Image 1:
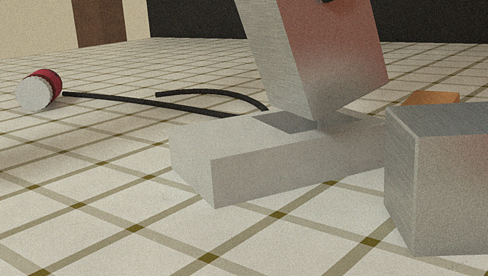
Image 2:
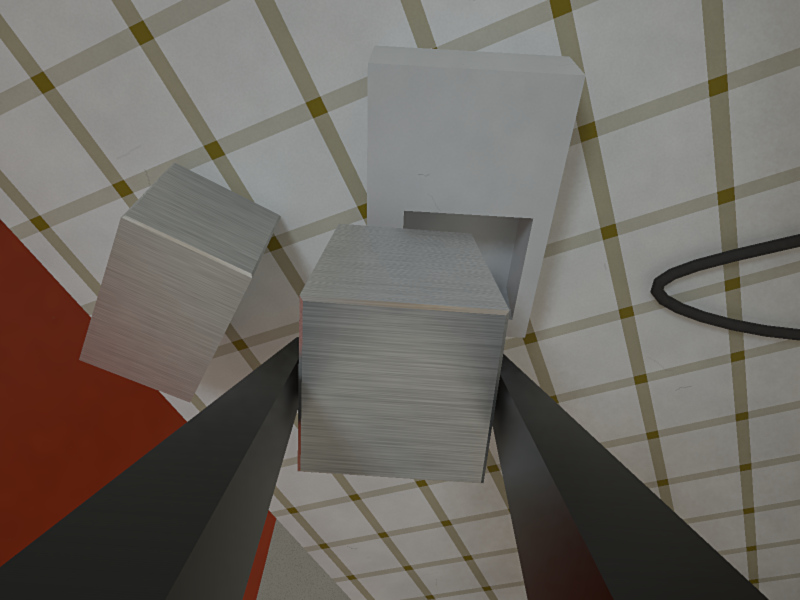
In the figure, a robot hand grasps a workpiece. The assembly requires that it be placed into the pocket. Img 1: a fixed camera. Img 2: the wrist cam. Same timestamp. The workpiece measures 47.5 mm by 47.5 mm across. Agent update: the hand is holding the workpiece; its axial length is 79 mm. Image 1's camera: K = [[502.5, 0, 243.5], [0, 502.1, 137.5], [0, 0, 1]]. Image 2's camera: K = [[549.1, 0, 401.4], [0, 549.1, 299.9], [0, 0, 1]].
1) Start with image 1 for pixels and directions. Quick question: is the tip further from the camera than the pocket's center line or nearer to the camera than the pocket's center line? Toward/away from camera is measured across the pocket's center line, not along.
Nearer

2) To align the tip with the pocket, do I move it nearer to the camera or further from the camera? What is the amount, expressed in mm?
Further, 20 mm

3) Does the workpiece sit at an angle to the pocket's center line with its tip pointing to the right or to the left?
Right

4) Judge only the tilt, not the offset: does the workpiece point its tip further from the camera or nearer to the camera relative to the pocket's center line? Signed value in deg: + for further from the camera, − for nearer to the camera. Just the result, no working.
8

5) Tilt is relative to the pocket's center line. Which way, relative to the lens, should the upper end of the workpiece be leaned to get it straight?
Away from the lens

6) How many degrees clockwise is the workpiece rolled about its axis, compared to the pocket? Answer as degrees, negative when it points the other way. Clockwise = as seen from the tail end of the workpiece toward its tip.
1

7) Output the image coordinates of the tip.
(327, 95)

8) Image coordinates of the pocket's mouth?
(304, 118)

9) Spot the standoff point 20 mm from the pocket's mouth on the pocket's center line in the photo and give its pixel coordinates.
(303, 85)

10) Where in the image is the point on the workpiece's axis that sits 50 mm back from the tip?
(300, 6)

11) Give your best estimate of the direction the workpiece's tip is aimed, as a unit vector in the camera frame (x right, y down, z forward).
[0.33, 0.87, 0.36]

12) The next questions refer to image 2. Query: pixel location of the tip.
(400, 290)

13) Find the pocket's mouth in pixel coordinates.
(461, 268)

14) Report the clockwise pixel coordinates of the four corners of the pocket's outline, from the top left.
(403, 210), (533, 218), (512, 319), (398, 312)

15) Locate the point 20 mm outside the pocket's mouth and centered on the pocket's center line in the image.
(464, 298)

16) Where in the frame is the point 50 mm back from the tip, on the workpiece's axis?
(398, 346)

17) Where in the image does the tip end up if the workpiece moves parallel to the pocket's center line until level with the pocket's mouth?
(402, 265)

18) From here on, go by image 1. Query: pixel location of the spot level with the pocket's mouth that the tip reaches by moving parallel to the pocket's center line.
(327, 126)

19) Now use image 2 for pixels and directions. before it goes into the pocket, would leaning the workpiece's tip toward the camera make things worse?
no

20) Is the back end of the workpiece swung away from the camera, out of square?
No
